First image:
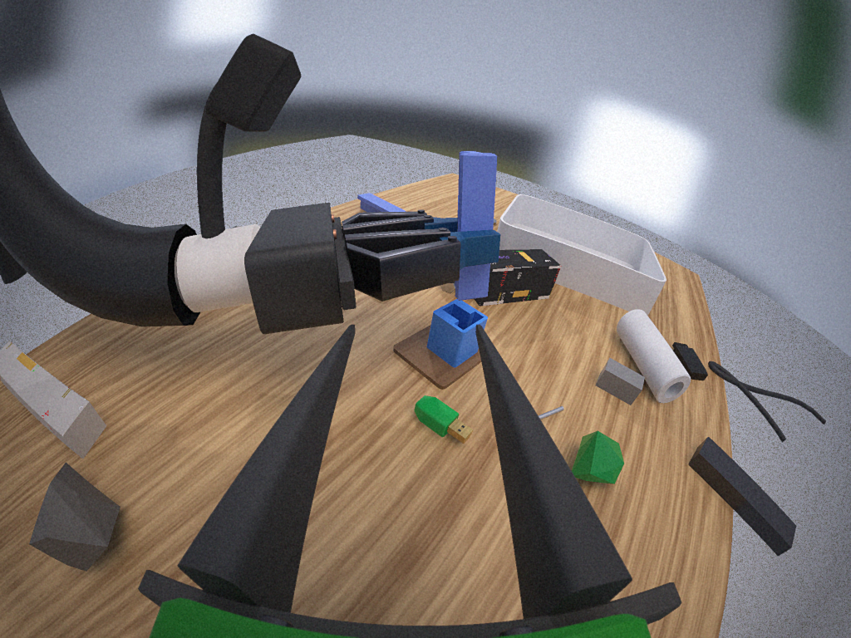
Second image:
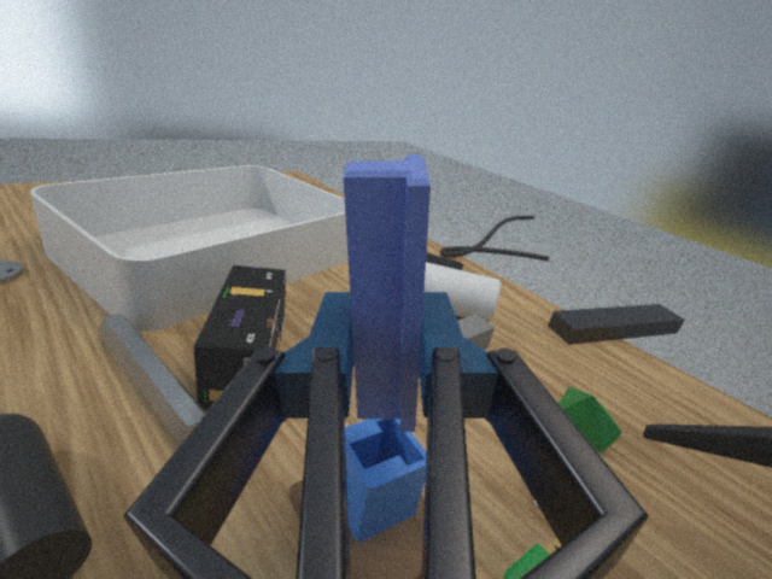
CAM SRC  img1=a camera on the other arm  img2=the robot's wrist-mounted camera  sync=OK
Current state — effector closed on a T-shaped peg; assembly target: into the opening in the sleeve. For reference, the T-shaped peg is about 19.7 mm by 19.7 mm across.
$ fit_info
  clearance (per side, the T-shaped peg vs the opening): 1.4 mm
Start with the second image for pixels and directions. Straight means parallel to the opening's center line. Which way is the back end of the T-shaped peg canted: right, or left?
It's canted left.
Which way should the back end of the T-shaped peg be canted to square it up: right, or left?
It should be canted right.
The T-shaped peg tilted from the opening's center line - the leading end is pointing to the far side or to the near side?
far side
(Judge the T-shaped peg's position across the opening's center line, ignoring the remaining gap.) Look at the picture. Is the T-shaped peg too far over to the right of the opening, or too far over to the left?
left
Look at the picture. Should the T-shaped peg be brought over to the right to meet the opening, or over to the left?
right
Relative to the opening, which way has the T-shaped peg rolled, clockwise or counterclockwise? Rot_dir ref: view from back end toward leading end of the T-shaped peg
clockwise
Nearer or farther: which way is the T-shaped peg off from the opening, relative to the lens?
Farther
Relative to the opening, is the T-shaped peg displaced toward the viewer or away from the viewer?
Away from the viewer
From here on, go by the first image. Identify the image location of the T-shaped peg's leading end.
(467, 292)
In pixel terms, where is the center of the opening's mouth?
(460, 314)
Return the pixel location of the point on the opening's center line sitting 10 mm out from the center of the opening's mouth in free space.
(463, 302)
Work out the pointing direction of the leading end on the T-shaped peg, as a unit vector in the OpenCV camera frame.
[0.00, 0.86, 0.51]
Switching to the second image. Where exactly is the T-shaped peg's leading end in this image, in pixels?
(385, 410)
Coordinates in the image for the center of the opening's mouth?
(383, 445)
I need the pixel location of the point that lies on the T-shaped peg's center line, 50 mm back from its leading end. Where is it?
(385, 295)
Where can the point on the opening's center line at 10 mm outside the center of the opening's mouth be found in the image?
(387, 426)
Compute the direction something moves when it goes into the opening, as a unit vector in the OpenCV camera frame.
[-0.15, 0.87, 0.47]
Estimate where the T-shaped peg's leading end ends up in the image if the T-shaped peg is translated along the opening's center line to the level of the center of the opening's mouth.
(379, 442)
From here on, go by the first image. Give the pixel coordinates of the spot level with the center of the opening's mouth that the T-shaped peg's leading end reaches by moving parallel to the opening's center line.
(462, 313)
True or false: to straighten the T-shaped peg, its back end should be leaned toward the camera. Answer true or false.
true
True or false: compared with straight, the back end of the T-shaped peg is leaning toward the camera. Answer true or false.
false
